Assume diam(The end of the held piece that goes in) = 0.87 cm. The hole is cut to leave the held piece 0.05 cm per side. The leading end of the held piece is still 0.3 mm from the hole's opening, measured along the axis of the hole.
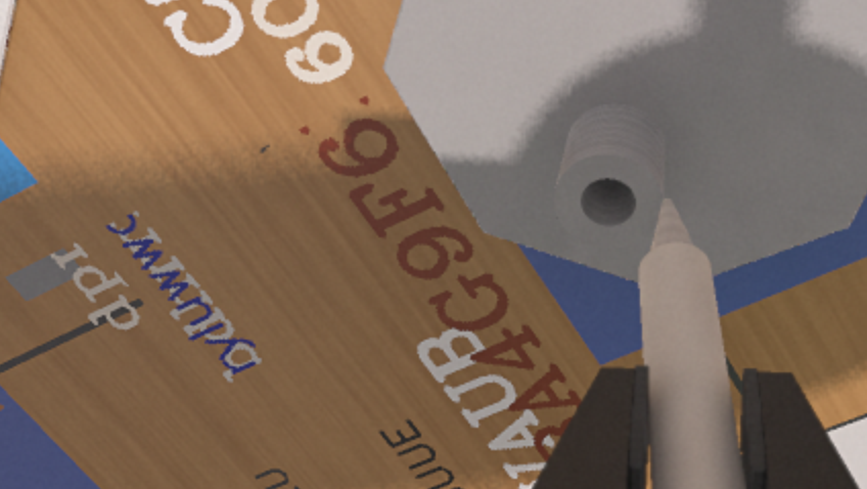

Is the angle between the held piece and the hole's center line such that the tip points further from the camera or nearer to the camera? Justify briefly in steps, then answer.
If it were straight, the held piece would be seen about 32° from end-on
It's seen about 37° from end-on
Its tail end leans 37 - 32 = 5° further from the camera, so its tip points nearer to the camera
So: Nearer
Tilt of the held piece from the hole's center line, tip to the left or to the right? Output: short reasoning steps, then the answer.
Tip at (667, 202)
50 mm back along its center line: (693, 442)
If it were straight, that would be at (659, 418)
The difference has a component of 37.0 px to the right
At about 7.94 px/mm, that's 37.0 / 7.94 = 4.7 mm
Its tail end leans asin(4.7 / 50) = 5° that way, so its tip points to the left
So: Left
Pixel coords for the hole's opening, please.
(608, 202)
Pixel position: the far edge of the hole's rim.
(606, 225)
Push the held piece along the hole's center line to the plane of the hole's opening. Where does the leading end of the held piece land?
(667, 201)
